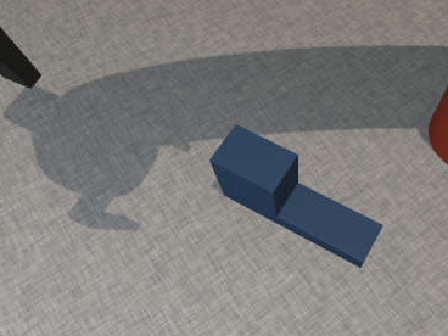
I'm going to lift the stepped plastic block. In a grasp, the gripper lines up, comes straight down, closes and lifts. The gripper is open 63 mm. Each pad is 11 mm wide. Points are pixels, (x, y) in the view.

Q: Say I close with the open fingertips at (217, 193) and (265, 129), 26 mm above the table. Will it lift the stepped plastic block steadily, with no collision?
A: Yes.
